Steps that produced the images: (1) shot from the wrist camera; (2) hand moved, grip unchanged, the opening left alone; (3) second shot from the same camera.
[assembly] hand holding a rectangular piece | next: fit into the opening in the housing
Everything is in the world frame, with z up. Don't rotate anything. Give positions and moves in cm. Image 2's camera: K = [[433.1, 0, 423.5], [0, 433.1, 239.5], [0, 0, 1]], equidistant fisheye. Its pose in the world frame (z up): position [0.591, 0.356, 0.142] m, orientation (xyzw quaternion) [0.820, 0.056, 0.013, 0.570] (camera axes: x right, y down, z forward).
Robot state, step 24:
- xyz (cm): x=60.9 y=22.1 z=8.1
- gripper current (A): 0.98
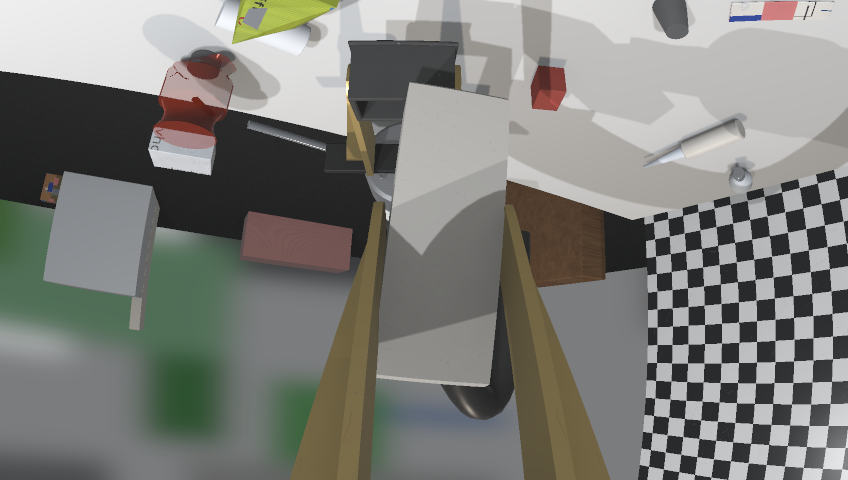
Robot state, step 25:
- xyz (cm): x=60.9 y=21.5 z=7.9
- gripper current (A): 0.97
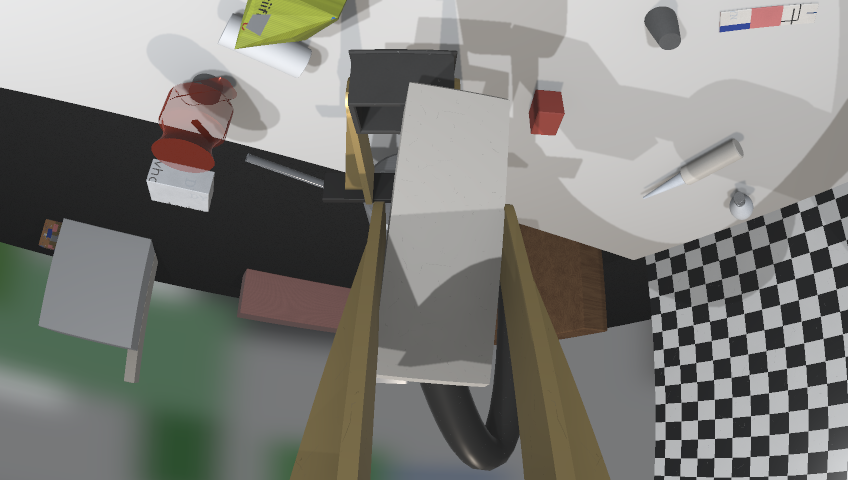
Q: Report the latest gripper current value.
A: 0.97 A

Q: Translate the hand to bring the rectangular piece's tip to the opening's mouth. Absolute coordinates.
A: x=59.0 y=19.3 z=7.4
